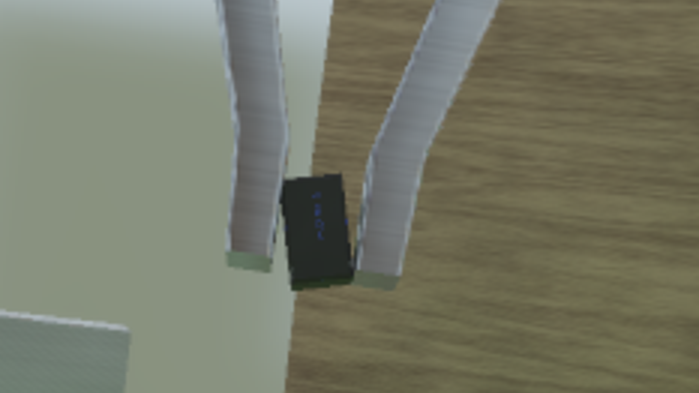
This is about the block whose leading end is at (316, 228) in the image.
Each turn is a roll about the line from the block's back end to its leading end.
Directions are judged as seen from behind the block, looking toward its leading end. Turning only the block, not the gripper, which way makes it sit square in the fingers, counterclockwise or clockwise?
counterclockwise
